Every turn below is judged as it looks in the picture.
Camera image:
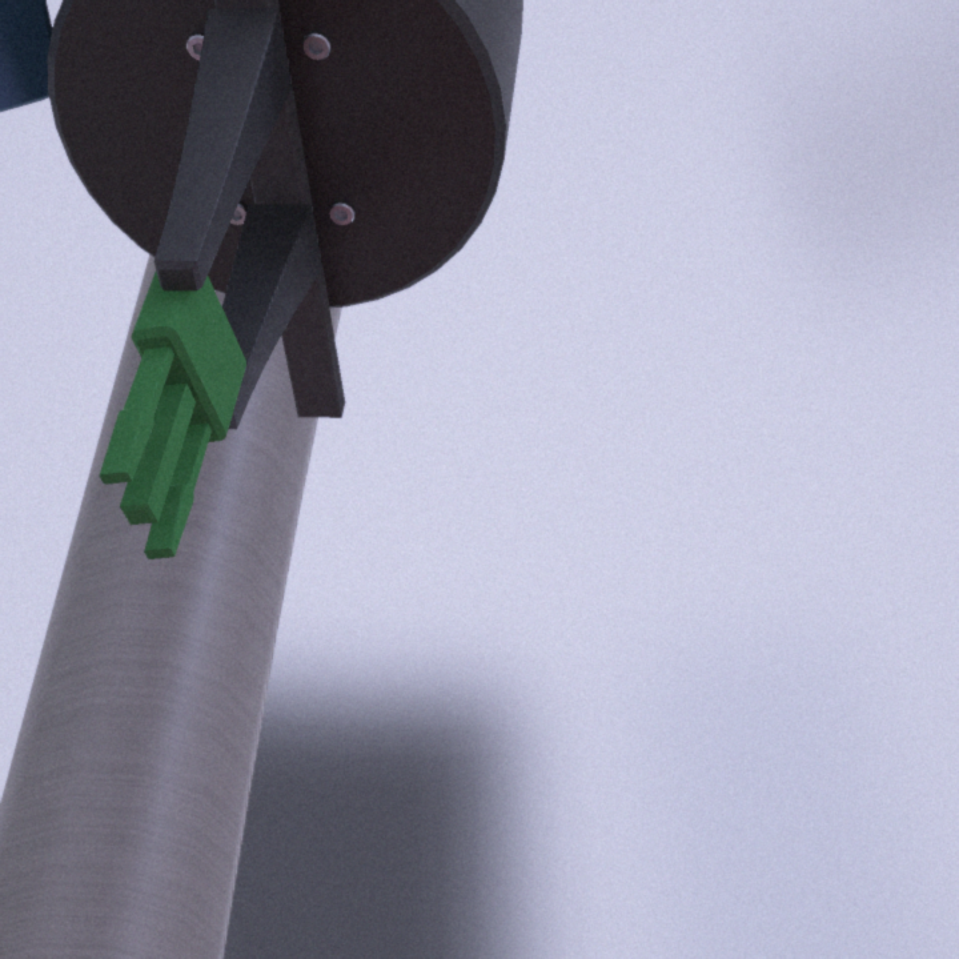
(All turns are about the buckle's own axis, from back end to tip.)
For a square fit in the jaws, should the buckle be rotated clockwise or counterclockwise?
Clockwise
